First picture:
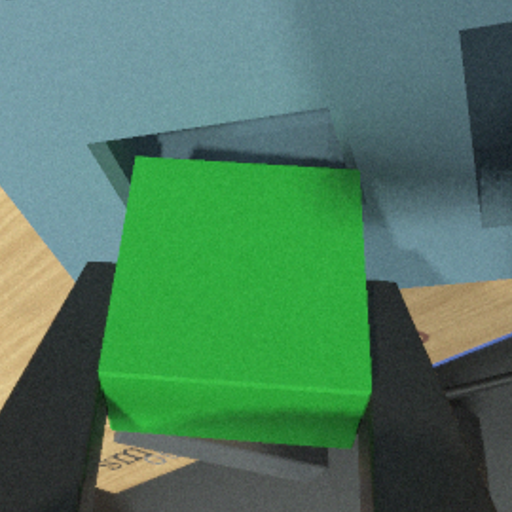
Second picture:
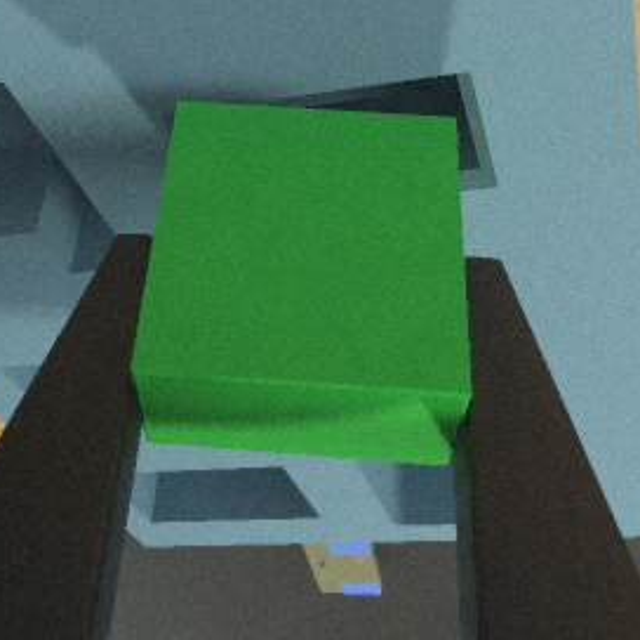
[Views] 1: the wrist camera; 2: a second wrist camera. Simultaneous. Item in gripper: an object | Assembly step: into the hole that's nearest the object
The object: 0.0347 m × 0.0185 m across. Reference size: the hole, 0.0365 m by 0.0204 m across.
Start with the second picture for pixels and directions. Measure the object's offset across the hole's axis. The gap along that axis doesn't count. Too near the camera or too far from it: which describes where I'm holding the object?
Too near the camera.
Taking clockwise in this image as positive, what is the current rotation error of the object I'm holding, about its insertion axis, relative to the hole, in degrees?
+17°
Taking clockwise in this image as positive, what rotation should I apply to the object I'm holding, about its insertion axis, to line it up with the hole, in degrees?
-17°
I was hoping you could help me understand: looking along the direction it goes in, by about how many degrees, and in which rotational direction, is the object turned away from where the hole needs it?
17° clockwise
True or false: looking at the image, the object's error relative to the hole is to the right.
False
